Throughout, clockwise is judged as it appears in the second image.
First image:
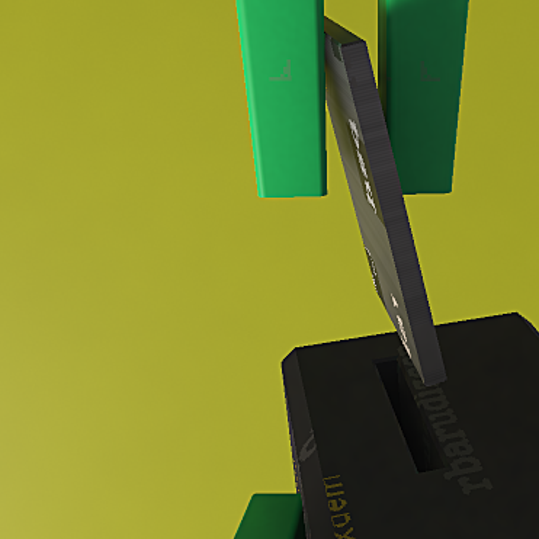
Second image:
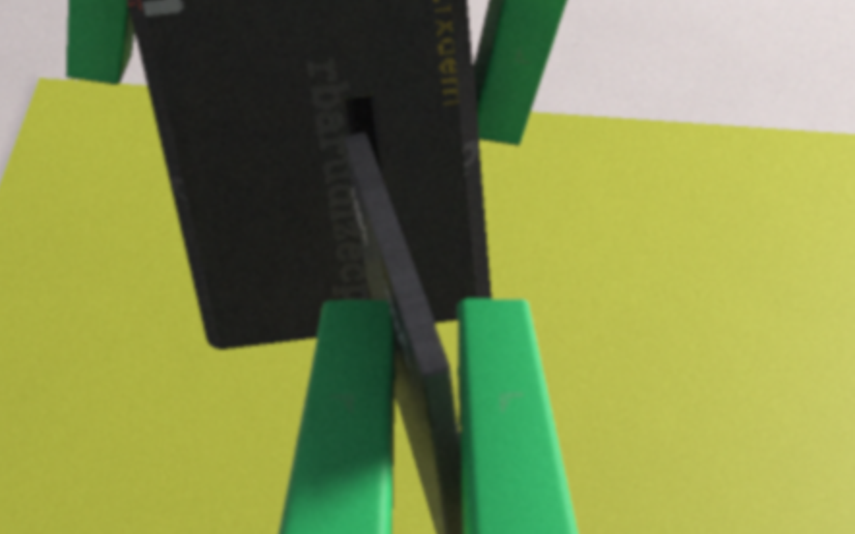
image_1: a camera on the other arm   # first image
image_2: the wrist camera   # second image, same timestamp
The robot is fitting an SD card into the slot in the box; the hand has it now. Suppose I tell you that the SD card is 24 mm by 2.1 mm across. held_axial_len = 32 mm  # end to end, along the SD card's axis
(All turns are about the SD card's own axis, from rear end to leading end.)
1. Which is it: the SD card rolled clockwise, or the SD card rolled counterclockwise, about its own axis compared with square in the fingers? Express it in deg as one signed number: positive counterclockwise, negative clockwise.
+6
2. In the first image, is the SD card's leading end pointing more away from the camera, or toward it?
Away
